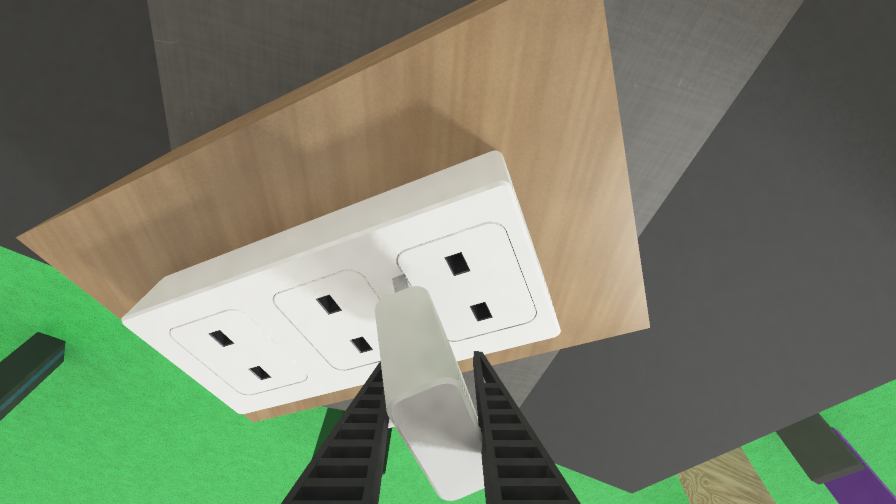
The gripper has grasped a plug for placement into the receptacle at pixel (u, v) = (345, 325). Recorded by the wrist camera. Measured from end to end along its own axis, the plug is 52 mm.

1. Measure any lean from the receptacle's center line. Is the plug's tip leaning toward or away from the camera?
It's leaning away from the camera.
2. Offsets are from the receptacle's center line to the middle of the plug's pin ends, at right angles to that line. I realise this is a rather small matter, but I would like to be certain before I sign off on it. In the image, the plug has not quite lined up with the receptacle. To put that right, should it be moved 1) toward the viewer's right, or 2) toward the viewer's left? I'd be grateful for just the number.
2
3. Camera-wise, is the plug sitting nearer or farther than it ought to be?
nearer
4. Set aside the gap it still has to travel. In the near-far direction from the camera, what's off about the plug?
It's too near the camera.
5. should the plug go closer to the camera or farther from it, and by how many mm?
farther from the camera, 16.7 mm
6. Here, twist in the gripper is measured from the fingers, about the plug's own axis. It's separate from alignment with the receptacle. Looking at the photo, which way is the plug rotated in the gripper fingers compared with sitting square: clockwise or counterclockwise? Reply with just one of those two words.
counterclockwise
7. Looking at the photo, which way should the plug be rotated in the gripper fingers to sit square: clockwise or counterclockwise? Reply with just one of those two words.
clockwise
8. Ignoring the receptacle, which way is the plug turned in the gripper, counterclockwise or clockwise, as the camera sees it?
It's turned counterclockwise in the gripper.
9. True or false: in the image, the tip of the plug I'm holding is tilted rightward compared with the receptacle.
False
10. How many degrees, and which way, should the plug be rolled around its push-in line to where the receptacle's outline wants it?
7° counterclockwise.
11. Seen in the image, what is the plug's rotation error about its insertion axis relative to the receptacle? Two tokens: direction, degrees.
clockwise 7
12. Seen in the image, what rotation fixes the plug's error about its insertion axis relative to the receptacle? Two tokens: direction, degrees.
anticlockwise 7
